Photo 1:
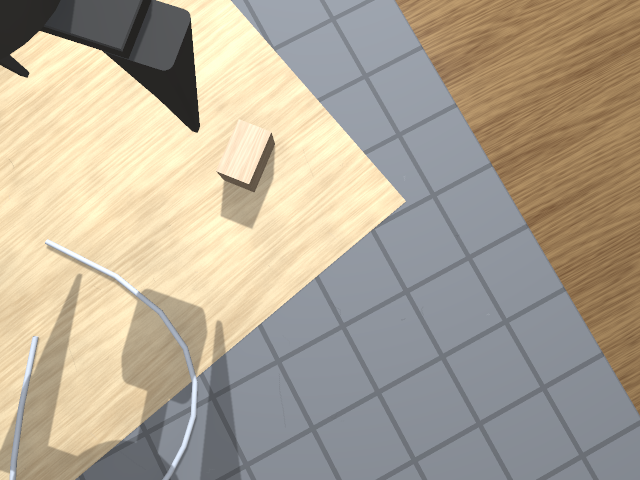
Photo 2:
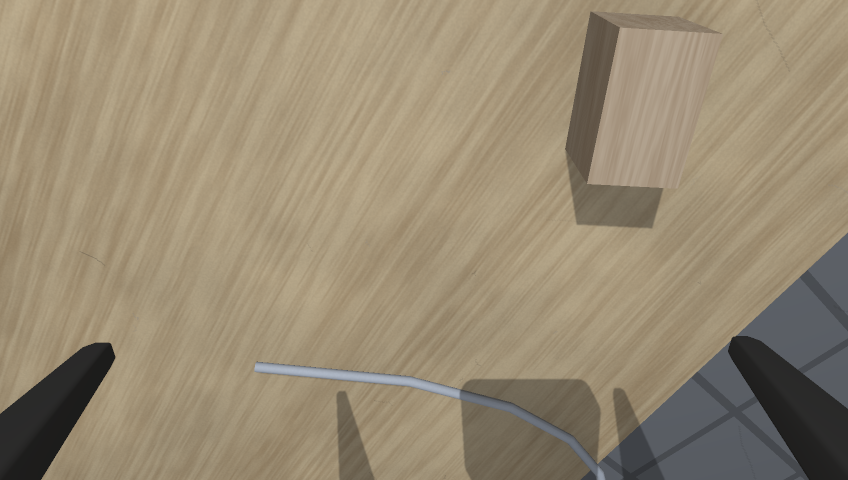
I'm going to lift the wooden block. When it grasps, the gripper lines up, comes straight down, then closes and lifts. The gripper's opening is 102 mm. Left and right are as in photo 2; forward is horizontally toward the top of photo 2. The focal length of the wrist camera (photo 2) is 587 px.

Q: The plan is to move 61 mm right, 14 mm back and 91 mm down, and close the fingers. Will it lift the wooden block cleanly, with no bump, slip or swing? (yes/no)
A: no
